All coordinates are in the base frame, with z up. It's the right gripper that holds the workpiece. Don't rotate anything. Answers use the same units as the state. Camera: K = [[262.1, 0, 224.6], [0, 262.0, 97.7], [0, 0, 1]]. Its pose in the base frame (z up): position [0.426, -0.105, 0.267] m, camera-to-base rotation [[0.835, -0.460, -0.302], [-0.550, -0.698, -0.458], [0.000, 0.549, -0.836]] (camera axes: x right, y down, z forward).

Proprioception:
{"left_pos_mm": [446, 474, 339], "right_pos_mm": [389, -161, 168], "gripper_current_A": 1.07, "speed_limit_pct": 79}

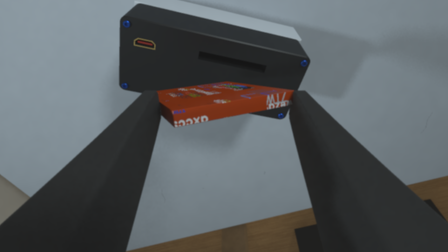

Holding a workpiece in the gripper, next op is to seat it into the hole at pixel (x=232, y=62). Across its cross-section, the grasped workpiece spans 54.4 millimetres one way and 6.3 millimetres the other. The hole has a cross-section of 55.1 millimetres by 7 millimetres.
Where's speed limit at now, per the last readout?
79%

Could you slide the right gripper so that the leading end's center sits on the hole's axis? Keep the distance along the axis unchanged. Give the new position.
[413, -178, 168]
